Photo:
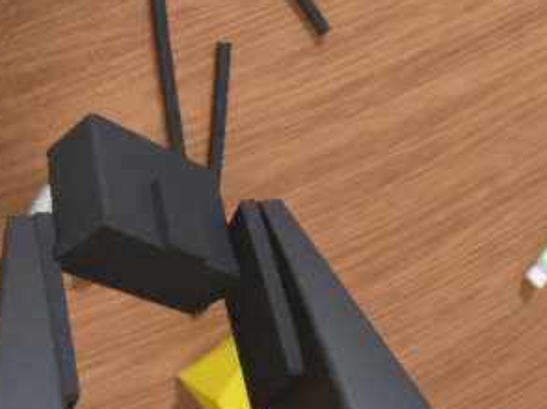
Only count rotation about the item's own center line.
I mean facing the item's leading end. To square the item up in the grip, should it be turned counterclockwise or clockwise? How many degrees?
Clockwise, 32°
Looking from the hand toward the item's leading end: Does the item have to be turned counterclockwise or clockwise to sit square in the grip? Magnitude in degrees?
Counterclockwise, 32°
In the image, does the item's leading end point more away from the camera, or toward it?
Away
